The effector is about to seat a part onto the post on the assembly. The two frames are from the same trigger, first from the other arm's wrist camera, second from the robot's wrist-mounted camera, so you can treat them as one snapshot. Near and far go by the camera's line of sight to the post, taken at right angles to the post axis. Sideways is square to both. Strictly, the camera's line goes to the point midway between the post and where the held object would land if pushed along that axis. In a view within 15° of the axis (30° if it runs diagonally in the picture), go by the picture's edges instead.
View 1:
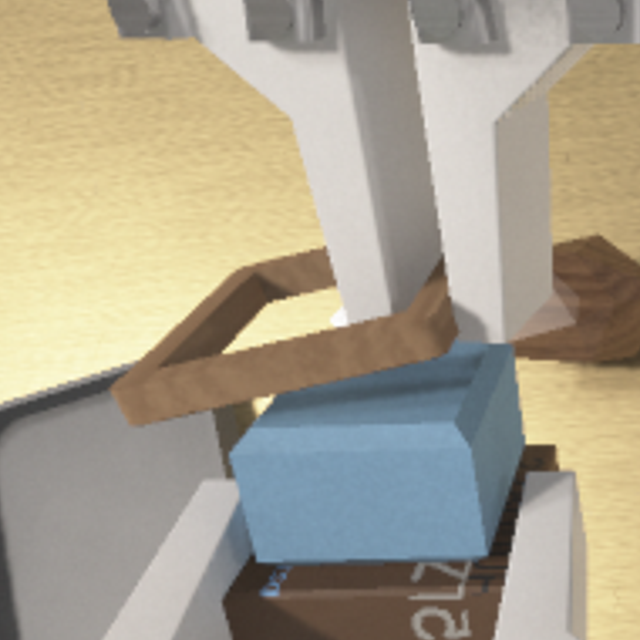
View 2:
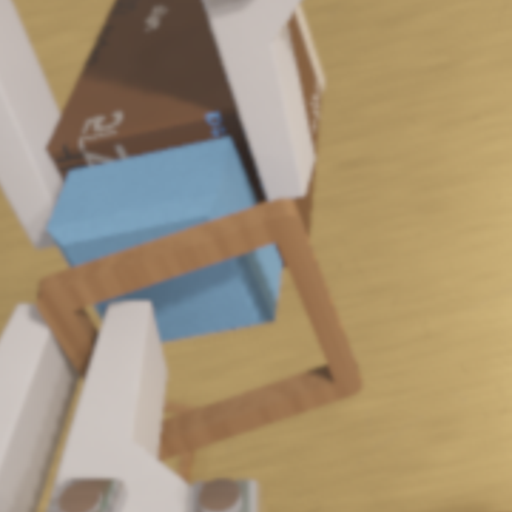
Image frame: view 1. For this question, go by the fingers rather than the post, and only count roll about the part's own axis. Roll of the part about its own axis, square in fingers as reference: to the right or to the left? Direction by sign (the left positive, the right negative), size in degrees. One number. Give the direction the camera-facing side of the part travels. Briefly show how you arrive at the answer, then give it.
Across its leading end, its midline runs from [195, 356] to [483, 289]
Square in the fingers, that would run from [212, 341] to [472, 304]
So it's rolled about 13° to the right
So: -13
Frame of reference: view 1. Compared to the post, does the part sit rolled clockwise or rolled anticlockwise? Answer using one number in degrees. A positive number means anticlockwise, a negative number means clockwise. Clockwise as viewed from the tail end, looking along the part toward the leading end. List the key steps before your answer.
Across its leading end, its midline runs from [195, 356] to [483, 289]
Matched to the post, that would run from [195, 356] to [483, 289]
So it's rolled about 0°
So: 0
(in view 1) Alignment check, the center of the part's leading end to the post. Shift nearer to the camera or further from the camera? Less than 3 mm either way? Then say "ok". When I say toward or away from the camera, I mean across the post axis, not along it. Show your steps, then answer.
View 1: leading end at [337, 323], post at [380, 379]
View 2: leading end at [210, 328], post at [163, 286]
Let g be the gap along the axis, d the offset away from view 1's camera, and s the offset to the right in view 1
s ≈ -3.4 mm
In view 1 it looks 7.4 mm out along the axis: 0.91 g + 0.42 d + 0.01 s = 7.4
In view 2 it looks 7.9 mm across the axis (right is positive): 0.8 d - 0.61 s = 7.9
Solving: g = 4.8 mm, d = 7.3 mm
So: Nearer
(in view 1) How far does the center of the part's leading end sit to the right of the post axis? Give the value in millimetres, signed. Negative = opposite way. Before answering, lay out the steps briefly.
Leading end at [337, 323], post at [380, 379]
Gap along the axis ≈ 4.7 mm
Pushed straight on, it lands at [344, 359]
Its miss has a component of 30.9 px to the left
Scale that way ≈ 8.99 px/mm
Offset = 30.9 / 8.99 = 3.4 mm
So: -3.4
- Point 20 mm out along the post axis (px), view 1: [348, 213]
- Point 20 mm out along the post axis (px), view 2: [137, 389]
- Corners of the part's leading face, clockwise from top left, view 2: [33, 278], [290, 192], [360, 371], [140, 446]
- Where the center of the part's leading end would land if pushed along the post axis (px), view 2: [214, 306]
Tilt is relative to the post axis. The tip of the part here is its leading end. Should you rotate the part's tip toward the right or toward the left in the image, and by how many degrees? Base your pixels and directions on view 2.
Toward the right, 10°
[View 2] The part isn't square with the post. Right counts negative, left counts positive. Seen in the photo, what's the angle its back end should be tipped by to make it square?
10°
